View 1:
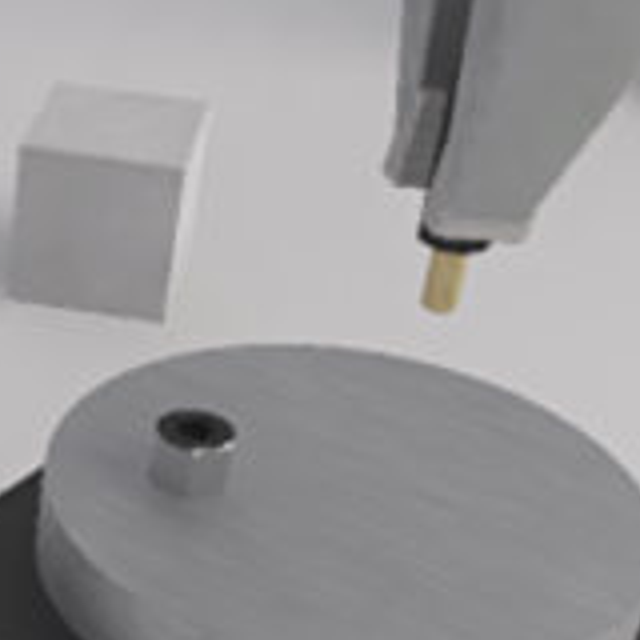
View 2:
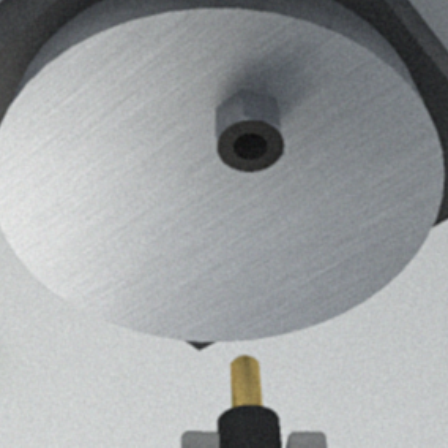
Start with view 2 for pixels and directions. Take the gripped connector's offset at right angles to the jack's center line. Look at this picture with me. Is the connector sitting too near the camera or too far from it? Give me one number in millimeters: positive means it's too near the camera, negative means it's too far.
-34 mm
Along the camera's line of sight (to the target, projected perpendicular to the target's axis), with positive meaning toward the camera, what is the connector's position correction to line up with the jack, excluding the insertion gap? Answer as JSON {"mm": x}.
{"mm": 34}
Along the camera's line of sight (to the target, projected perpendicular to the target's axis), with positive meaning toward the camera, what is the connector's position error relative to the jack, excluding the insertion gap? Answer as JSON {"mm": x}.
{"mm": -34}
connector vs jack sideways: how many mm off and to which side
3 mm, left
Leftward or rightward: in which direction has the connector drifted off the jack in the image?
Leftward
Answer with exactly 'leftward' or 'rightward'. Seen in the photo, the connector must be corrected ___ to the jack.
rightward
